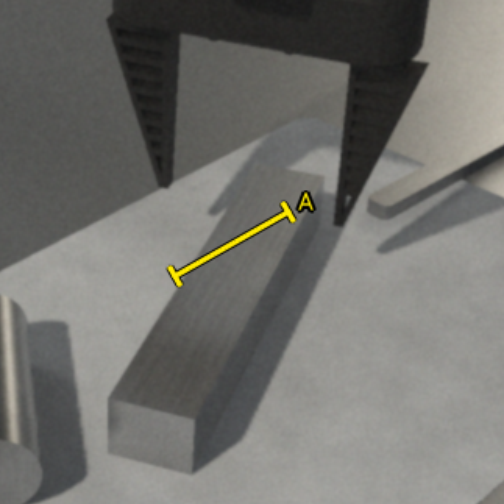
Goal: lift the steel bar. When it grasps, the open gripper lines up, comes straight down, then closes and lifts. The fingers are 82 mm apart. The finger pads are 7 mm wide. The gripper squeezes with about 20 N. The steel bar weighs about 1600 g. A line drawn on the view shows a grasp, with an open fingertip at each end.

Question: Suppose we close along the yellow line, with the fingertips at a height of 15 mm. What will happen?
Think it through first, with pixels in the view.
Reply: Open fingertips: (174, 276) and (288, 212)
Way in: a finger hits the steel bar at (295, 190).
Answer: A finger hits the steel bar on the way in.
